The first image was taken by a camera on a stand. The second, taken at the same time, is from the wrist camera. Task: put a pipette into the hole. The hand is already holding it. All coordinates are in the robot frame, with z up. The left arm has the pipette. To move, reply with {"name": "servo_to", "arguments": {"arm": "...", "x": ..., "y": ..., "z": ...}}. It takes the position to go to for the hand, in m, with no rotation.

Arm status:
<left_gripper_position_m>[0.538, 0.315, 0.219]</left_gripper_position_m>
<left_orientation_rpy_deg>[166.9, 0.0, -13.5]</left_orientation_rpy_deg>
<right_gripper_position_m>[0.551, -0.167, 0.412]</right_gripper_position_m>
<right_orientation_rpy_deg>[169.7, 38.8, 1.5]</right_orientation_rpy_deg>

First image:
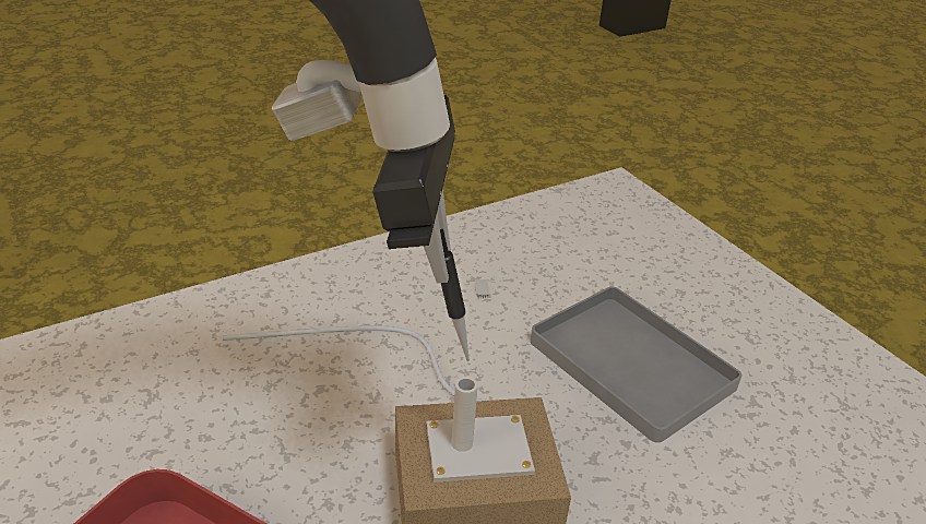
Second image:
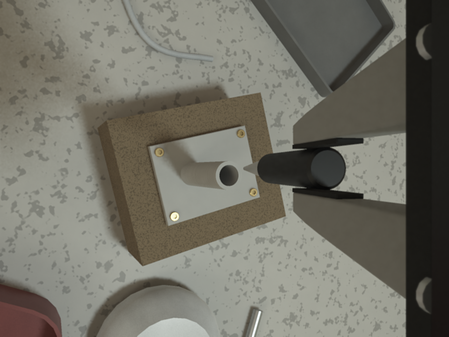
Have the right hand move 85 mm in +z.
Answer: {"name": "servo_to", "arguments": {"arm": "right", "x": 0.551, "y": -0.167, "z": 0.497}}
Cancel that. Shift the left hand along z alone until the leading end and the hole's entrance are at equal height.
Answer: {"name": "servo_to", "arguments": {"arm": "left", "x": 0.538, "y": 0.315, "z": 0.199}}
